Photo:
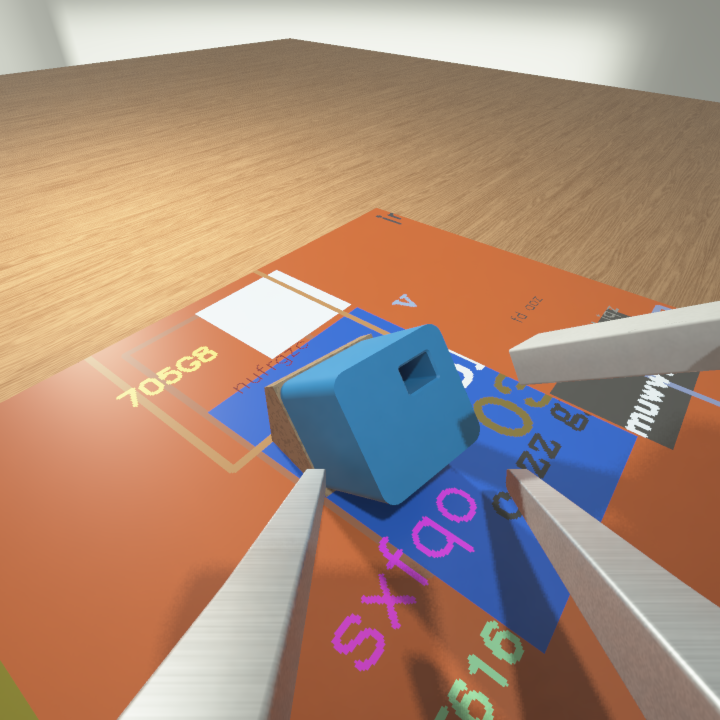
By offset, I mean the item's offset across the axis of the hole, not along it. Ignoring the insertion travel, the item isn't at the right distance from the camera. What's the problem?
It's too close to the camera.
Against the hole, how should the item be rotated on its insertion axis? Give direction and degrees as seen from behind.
Anticlockwise 4.7°
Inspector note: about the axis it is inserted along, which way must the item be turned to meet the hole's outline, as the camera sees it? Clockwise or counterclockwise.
counterclockwise
